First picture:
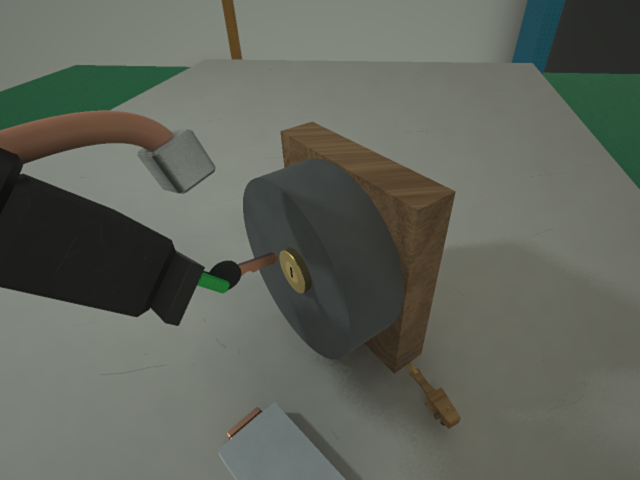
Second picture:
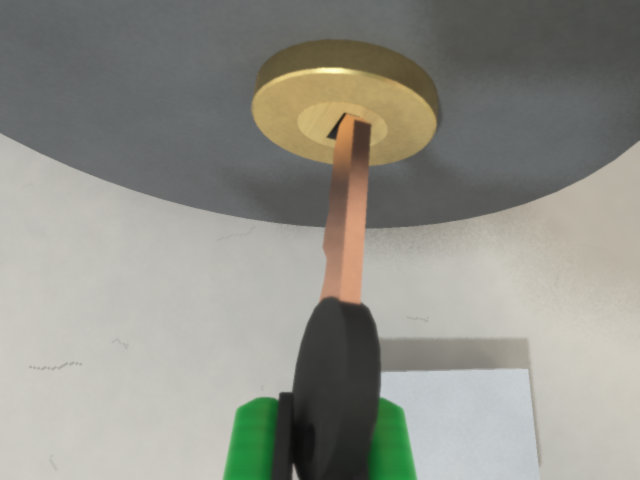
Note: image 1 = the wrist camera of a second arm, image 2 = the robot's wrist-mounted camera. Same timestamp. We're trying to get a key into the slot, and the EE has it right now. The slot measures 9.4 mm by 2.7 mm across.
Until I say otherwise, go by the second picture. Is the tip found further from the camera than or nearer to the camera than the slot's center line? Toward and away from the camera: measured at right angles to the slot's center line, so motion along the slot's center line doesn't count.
Nearer
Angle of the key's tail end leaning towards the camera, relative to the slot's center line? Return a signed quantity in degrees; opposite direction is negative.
6
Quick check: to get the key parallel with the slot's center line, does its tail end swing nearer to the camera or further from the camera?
Further
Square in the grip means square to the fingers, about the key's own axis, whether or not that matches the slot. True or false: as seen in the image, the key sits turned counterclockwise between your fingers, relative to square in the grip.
False
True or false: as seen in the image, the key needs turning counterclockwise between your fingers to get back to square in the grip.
True
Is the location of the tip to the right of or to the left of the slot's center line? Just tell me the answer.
Right
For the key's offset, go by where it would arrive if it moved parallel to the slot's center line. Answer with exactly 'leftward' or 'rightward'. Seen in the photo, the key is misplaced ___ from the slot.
rightward
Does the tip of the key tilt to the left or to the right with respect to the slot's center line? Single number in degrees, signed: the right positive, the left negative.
-2
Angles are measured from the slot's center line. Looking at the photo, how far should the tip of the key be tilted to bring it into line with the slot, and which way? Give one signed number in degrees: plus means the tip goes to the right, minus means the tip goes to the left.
2°
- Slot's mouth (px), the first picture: [291, 272]
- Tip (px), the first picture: [277, 257]
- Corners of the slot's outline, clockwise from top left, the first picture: [289, 265], [292, 268], [293, 278], [291, 276]
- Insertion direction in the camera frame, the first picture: [0.81, -0.38, 0.44]
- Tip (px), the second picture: [351, 121]
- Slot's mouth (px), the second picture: [342, 127]
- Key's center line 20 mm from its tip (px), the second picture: [339, 263]
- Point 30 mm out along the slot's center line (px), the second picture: [319, 307]
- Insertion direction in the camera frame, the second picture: [0.12, -0.95, 0.27]
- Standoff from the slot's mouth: 7.0 mm
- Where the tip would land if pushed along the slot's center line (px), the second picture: [356, 75]
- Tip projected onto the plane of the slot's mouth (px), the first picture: [287, 252]
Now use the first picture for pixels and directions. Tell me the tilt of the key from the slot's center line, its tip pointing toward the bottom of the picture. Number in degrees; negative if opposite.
5
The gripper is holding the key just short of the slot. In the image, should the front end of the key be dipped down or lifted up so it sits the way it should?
up
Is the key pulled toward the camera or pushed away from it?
pulled
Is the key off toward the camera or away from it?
toward
